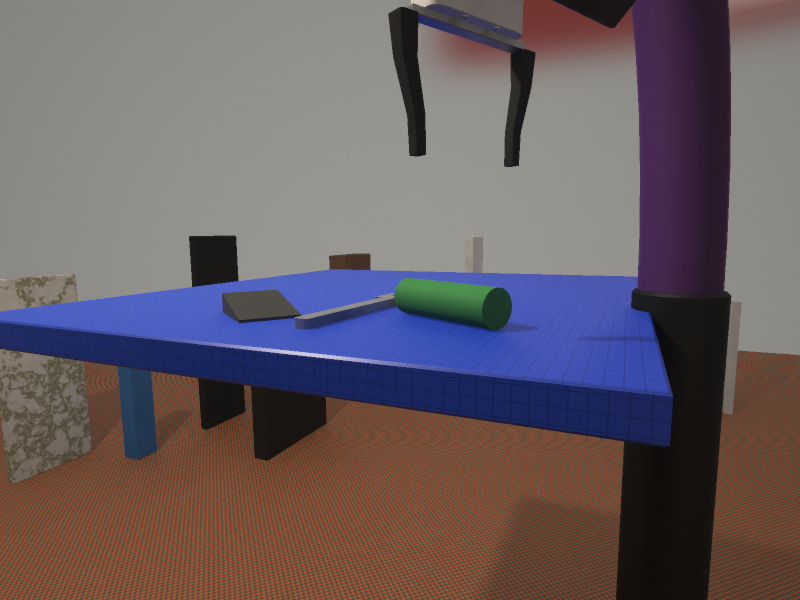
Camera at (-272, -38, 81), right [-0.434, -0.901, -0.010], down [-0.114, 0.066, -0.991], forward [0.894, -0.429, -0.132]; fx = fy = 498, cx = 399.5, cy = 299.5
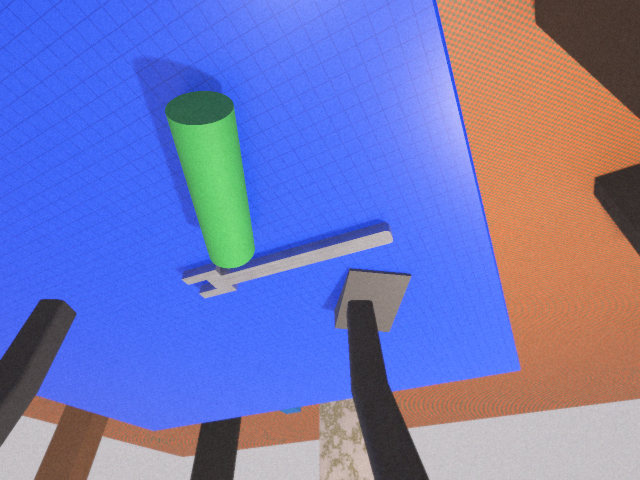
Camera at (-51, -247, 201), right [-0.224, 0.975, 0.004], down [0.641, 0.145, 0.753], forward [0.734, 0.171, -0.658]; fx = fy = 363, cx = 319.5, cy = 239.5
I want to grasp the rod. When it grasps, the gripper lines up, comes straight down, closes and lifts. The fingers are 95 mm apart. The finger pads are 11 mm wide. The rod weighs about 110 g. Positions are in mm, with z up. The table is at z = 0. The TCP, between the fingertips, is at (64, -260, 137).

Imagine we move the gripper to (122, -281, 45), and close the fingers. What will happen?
The fingers miss it, and close on air.
